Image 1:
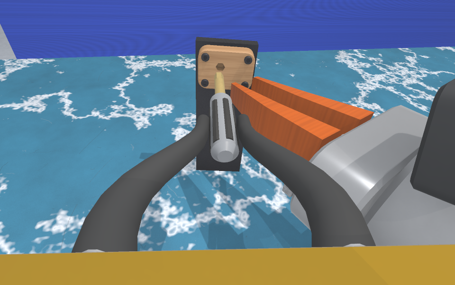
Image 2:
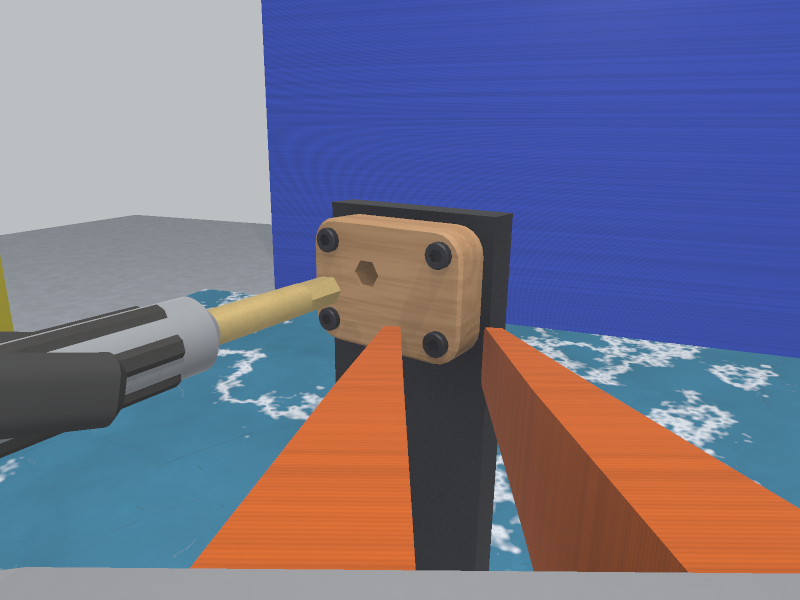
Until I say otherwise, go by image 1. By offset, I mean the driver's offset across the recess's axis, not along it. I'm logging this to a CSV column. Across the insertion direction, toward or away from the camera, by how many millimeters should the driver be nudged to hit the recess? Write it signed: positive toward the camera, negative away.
1.5

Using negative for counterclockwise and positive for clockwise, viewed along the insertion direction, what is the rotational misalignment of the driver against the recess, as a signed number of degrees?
-4°

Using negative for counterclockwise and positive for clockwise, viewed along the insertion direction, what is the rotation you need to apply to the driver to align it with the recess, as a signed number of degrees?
+4°

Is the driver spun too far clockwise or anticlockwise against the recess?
anticlockwise

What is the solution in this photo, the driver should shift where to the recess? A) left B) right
B

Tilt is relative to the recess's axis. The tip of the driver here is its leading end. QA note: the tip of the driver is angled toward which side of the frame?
Left
